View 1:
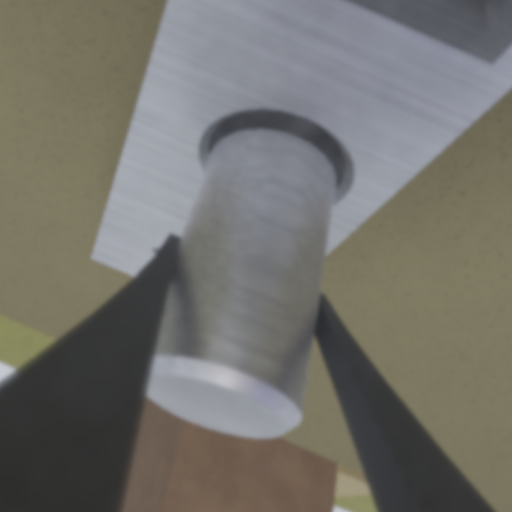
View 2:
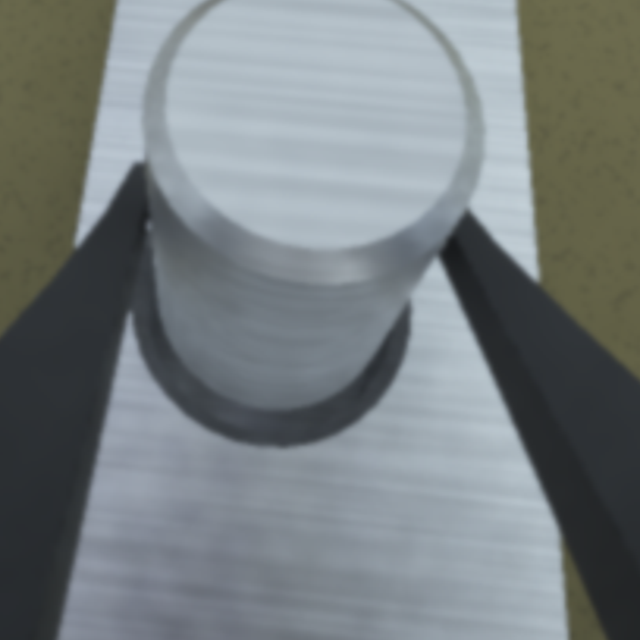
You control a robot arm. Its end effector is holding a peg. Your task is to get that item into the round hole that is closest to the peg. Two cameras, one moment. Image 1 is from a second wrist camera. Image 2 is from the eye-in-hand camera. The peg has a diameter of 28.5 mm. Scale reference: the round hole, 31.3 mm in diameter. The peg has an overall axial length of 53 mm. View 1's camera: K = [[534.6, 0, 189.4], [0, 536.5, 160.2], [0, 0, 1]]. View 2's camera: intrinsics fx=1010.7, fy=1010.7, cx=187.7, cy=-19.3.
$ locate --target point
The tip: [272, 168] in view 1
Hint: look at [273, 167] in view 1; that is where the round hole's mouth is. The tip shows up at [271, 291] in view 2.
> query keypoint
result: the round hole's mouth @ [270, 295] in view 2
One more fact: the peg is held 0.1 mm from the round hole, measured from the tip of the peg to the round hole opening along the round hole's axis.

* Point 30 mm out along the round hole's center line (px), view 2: [290, 209]
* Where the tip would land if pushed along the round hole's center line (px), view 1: [272, 168]
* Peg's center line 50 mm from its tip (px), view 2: [311, 118]
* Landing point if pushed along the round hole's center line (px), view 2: [271, 291]
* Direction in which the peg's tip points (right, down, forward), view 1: [0.28, -0.73, 0.62]
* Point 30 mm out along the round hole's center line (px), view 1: [244, 284]
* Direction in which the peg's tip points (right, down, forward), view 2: [0.00, 0.55, 0.84]
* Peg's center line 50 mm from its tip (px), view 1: [216, 390]
